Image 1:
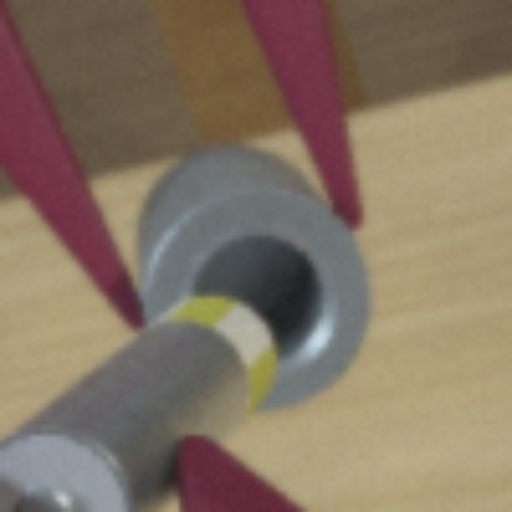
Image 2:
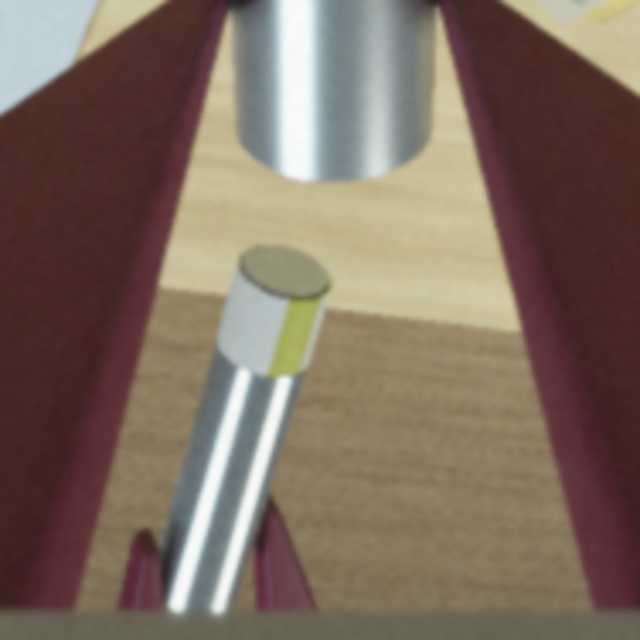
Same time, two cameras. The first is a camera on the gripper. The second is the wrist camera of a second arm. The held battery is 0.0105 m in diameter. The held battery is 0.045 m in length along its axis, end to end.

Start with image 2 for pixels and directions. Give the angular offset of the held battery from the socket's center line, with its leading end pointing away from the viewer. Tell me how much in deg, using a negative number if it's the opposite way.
7

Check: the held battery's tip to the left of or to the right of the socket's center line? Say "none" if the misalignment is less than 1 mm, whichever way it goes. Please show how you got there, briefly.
Leading end at (286, 269), socket at (334, 126)
Gap along the axis ≈ 17.4 mm
Pushed straight in, it lands at (283, 132)
Its miss has a component of 50.8 px to the left
Scale that way ≈ 9.82 px/mm
Offset = 50.8 / 9.82 = 5.2 mm
Final answer: Left

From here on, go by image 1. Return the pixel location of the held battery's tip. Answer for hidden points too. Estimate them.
(212, 359)

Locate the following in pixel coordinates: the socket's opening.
(258, 303)

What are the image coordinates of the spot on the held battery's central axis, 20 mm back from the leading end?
(149, 418)

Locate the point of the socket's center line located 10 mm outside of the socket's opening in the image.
(268, 325)

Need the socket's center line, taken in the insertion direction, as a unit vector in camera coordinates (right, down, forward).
[-0.01, -0.26, 0.96]

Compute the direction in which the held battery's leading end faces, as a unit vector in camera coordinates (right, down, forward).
[0.27, -0.26, 0.93]

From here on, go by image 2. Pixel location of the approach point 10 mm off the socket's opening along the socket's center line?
(334, 207)

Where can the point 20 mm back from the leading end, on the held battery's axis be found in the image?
(242, 419)

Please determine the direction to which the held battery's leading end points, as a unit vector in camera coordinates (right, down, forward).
[0.26, -0.91, -0.33]

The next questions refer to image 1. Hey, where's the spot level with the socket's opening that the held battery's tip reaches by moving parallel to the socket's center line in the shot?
(200, 317)

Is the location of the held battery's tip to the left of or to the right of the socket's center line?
Left

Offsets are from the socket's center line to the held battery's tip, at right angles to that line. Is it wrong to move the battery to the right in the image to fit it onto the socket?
No
